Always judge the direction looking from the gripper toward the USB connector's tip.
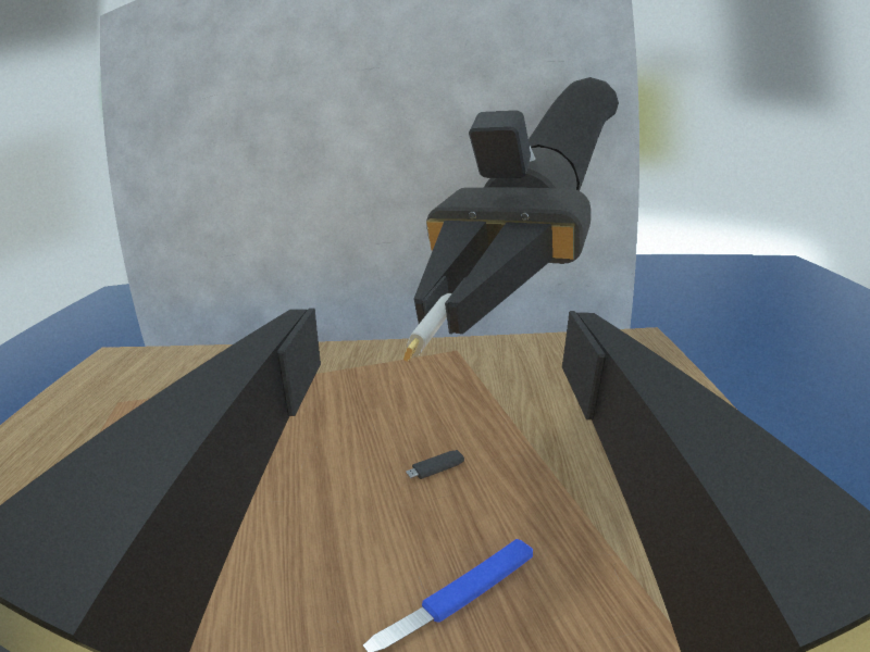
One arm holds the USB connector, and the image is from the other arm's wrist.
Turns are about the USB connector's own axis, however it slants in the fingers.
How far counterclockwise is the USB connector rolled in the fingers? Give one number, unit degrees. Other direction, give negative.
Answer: 27.4
